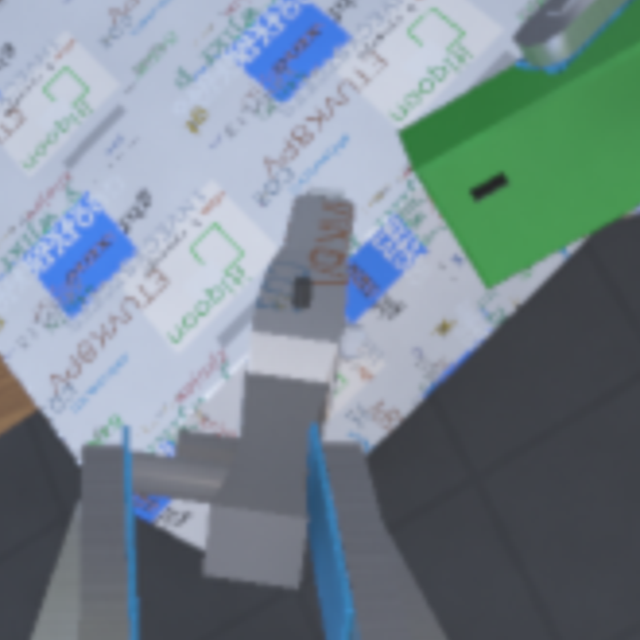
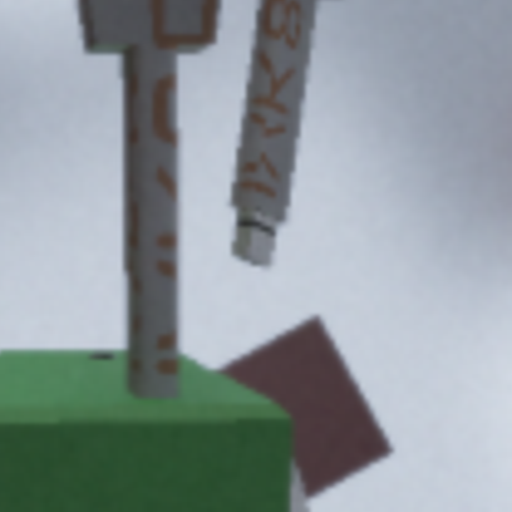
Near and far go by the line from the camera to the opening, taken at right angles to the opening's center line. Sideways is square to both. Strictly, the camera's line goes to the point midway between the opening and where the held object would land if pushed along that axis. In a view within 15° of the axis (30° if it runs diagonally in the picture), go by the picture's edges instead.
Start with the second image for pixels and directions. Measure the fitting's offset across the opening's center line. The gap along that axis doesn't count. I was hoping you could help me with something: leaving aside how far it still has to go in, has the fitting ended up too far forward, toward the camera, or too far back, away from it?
back
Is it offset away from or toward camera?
Away
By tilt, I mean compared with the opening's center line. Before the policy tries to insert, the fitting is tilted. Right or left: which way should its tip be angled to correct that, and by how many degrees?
Right, 9.1 degrees
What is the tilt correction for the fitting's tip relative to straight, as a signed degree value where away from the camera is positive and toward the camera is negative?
+9.2°
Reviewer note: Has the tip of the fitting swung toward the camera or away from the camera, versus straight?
The tip has swung 9.2° toward the camera.
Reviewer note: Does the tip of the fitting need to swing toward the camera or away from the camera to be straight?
The tip needs to swing 9.2° away from the camera.
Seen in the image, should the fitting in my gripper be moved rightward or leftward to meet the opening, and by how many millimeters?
Leftward, 15 mm
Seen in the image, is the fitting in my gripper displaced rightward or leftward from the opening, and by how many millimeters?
Rightward, 15 mm
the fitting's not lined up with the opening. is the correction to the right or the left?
to the left
